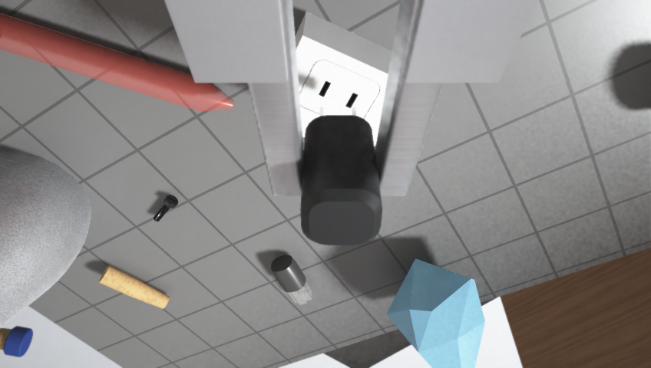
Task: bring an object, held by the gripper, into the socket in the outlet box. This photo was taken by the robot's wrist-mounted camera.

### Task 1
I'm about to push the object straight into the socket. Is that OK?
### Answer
Not yet. Turn the object 25 deg clockwise, as seen from its back end. Then push it straight in.
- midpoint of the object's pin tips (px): (337, 113)
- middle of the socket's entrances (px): (338, 94)
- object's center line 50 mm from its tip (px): (340, 195)
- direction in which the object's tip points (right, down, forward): [0.00, -0.64, 0.77]
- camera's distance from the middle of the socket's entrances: 21.2 cm
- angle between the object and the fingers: 67 deg
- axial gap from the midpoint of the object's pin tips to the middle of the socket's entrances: 15.0 mm
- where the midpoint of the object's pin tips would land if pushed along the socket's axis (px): (337, 94)
